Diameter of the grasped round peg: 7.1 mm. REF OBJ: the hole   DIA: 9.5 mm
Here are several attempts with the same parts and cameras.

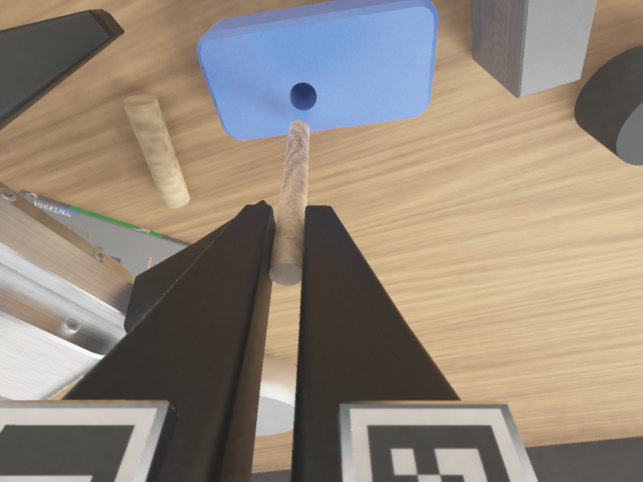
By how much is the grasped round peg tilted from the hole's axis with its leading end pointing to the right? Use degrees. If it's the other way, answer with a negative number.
0

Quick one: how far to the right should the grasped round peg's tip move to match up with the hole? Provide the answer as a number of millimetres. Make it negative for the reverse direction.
0

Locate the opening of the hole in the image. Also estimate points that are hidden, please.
[303, 96]

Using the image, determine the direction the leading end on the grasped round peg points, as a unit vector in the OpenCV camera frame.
[-0.01, -0.70, 0.71]

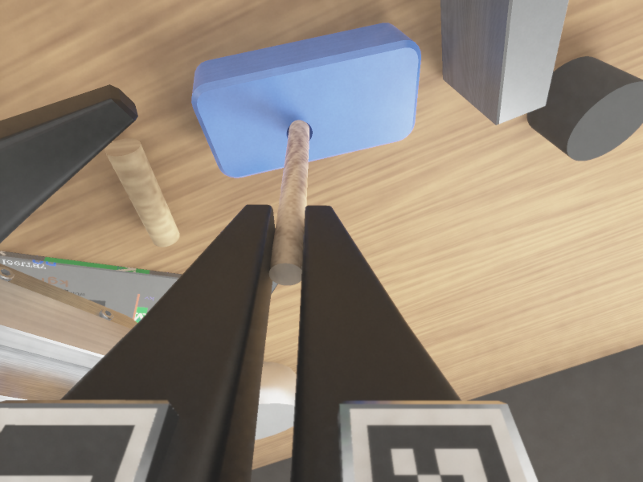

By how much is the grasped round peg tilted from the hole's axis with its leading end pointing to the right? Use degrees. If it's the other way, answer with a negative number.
10

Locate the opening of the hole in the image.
[299, 133]

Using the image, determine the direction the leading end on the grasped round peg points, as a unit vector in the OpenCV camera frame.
[-0.01, -0.70, 0.71]

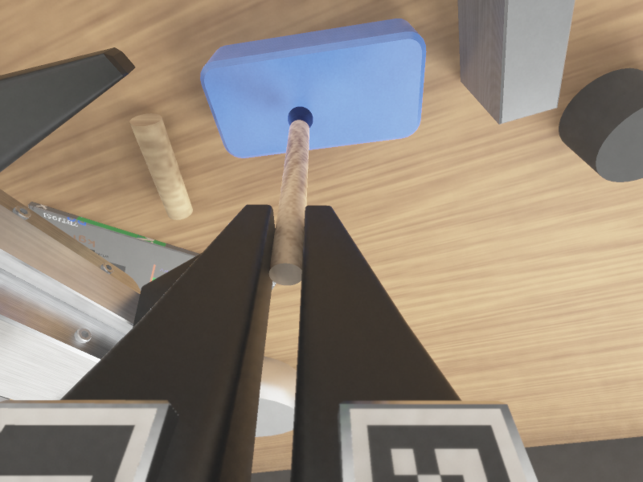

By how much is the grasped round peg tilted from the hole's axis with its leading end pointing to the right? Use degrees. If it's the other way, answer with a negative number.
0

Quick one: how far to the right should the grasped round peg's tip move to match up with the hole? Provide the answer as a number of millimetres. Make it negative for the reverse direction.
0

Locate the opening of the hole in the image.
[300, 119]

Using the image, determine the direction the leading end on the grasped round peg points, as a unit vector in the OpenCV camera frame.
[-0.01, -0.70, 0.71]

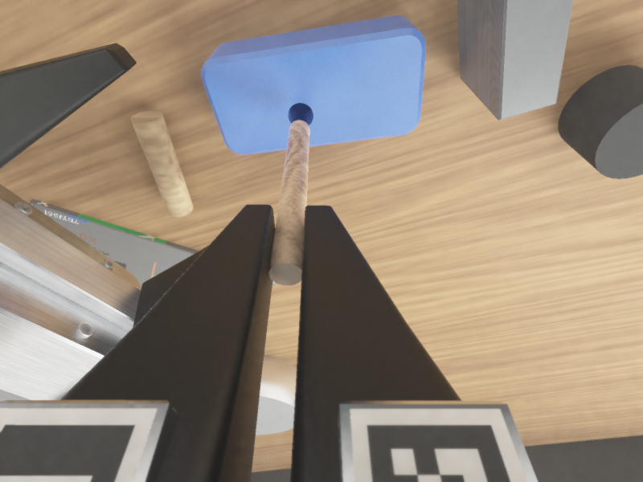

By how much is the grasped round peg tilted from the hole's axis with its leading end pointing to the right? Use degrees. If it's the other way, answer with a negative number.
0

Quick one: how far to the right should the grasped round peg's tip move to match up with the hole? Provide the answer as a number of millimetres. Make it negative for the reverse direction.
0

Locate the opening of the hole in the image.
[300, 115]

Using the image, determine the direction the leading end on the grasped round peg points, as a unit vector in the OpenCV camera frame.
[-0.01, -0.70, 0.71]

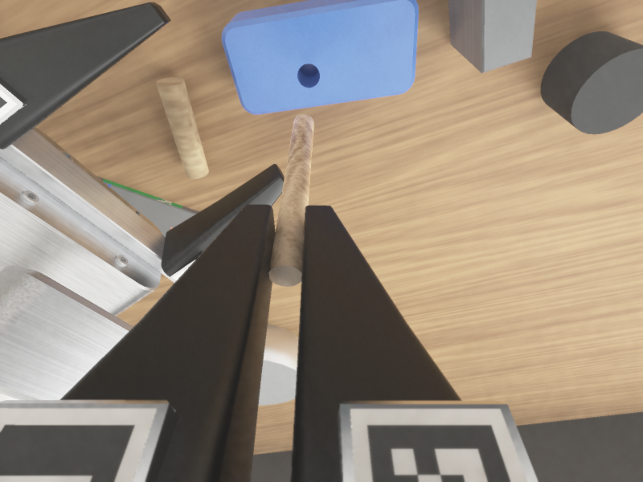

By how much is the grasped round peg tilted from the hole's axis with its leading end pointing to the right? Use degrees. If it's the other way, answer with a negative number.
1

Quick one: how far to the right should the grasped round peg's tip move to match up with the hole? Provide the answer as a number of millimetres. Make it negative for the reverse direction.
1

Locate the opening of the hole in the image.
[308, 76]

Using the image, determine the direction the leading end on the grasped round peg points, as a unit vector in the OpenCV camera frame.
[0.02, -0.73, 0.68]

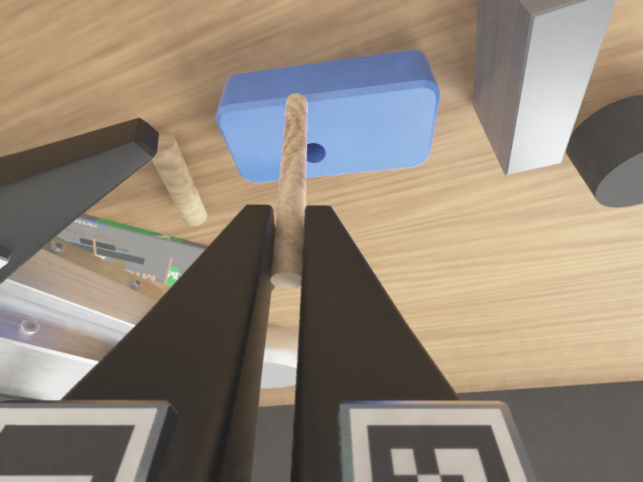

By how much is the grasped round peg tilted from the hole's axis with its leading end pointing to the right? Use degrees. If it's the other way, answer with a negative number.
-1

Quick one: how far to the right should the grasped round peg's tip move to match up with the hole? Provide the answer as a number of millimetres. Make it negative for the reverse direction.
7

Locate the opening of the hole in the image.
[313, 153]

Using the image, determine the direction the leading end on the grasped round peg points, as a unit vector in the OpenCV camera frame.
[-0.01, -0.82, 0.58]

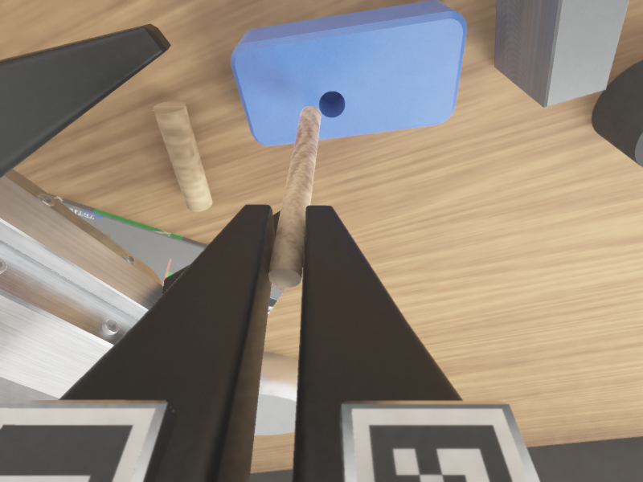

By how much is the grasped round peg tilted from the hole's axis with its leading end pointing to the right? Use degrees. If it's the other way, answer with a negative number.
4

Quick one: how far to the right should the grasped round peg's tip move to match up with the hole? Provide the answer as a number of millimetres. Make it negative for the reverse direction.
8

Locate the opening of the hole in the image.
[332, 104]

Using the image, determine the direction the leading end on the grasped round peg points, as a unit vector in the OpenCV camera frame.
[0.06, -0.76, 0.64]

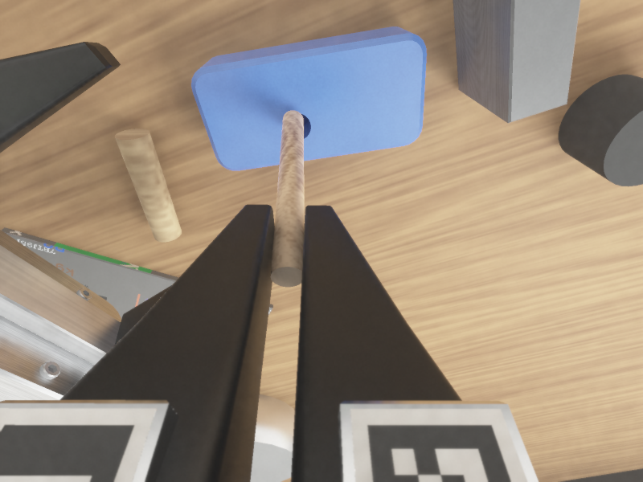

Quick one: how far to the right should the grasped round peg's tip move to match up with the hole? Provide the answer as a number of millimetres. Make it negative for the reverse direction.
2

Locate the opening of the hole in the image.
[297, 127]

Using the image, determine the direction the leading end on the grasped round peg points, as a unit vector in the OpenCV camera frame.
[-0.04, -0.75, 0.67]
